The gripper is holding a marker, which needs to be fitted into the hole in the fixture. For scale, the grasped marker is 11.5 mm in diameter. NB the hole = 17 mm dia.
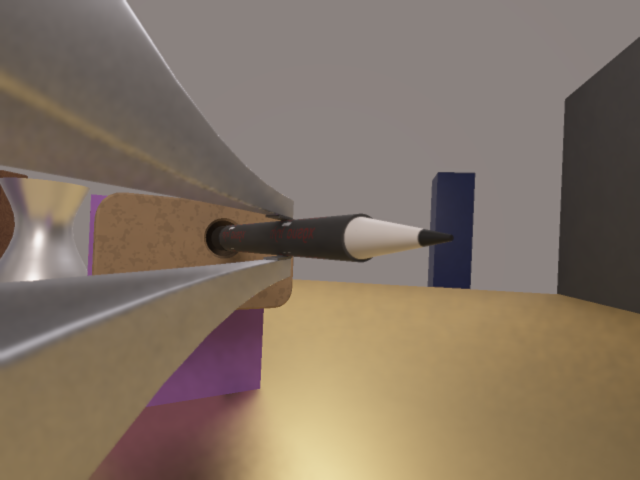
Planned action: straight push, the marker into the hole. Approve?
Yes. It's lined up and straight, so slide it straight in.

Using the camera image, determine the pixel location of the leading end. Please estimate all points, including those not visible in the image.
[223, 238]

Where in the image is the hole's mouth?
[224, 238]

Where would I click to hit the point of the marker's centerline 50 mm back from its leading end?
[265, 238]

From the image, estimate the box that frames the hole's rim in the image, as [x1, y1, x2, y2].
[206, 220, 241, 256]

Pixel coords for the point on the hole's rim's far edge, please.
[241, 238]

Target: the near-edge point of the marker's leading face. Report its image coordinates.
[212, 238]

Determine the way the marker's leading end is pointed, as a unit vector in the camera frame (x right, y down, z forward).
[-0.52, -0.02, 0.85]

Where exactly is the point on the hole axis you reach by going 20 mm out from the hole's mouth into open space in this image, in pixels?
[238, 238]

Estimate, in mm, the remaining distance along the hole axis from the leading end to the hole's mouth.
1 mm

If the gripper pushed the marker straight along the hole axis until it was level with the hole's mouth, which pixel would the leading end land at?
[222, 238]

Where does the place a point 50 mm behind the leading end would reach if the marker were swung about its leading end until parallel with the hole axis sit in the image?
[265, 238]

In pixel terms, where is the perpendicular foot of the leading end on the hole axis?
[225, 238]
